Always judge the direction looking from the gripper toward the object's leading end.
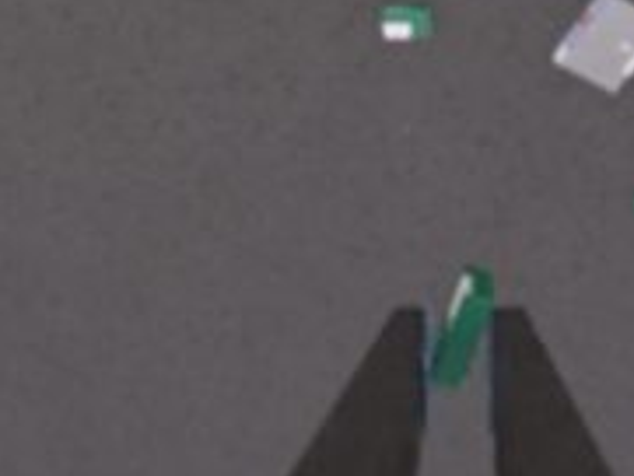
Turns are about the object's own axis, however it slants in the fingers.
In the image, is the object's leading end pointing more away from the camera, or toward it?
away

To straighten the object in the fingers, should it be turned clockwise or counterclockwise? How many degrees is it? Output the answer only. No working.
20° counterclockwise
